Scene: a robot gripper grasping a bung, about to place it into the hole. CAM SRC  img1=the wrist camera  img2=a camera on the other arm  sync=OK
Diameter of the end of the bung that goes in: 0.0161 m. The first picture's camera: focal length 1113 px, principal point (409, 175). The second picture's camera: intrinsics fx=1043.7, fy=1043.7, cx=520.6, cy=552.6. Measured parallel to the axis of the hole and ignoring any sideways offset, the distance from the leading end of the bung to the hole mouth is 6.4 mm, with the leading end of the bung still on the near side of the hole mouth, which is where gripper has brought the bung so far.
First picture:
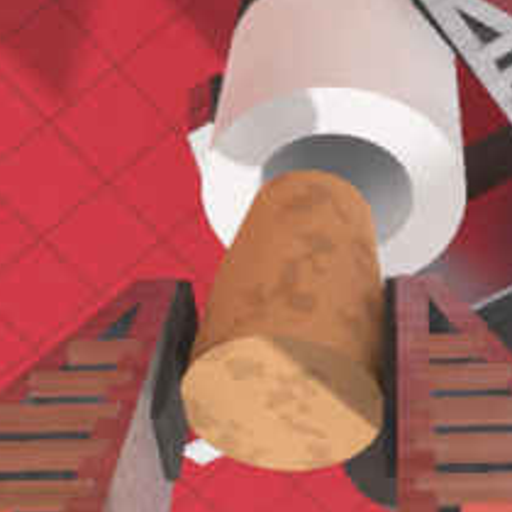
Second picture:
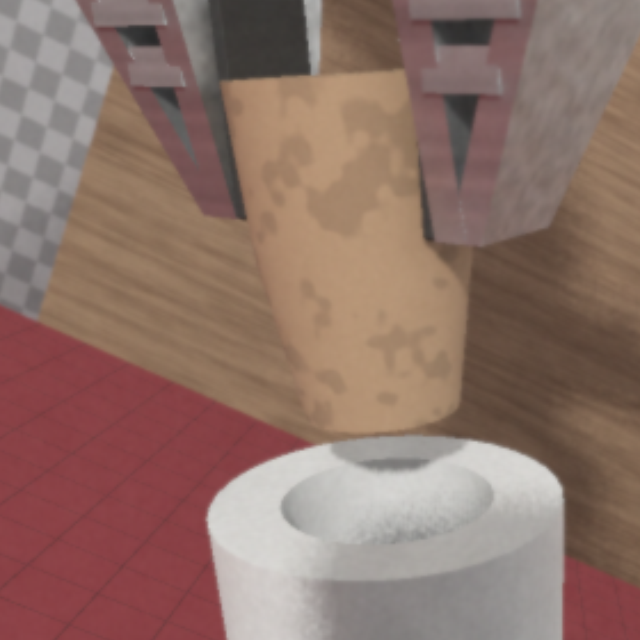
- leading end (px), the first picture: (310, 218)
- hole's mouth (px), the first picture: (334, 197)
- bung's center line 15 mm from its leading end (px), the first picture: (294, 327)
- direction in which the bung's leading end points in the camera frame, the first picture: [0.03, -0.62, 0.79]
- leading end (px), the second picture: (383, 407)
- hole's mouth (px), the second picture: (388, 497)
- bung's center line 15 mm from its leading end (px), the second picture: (360, 210)
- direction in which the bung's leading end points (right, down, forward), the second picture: [0.05, 0.90, 0.43]
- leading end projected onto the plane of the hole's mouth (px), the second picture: (389, 481)
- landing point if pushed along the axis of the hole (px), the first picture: (314, 178)
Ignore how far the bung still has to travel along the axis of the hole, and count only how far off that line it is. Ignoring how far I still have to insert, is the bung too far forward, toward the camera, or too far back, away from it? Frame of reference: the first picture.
It's too far forward.
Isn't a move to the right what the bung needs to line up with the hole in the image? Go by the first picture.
Yes
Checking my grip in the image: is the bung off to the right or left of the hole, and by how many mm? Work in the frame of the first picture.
Left, 2.3 mm
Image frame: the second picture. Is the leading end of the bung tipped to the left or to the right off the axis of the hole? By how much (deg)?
1.9° right
